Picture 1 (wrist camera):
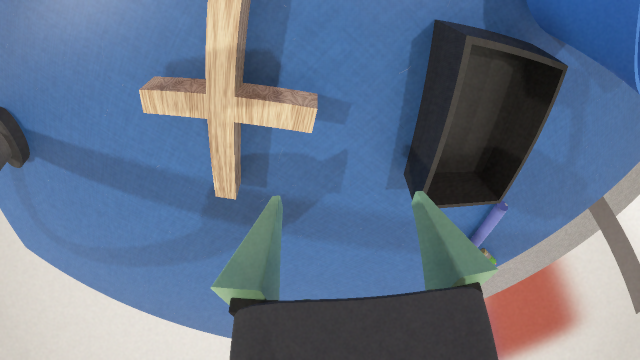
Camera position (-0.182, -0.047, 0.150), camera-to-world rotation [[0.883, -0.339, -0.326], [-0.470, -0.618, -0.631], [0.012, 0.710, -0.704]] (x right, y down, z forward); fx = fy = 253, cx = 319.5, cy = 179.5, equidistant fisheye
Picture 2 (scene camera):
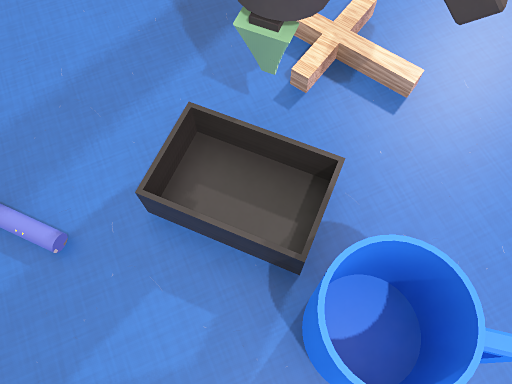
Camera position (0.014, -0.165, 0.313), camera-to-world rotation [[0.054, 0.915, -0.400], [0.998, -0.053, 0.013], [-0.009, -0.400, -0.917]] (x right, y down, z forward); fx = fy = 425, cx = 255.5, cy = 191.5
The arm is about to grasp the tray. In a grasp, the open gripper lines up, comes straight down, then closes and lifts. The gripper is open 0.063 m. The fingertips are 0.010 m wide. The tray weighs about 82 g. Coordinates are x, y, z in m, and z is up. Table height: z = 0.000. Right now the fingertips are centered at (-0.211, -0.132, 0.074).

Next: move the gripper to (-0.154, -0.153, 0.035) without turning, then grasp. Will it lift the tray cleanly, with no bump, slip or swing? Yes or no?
Yes
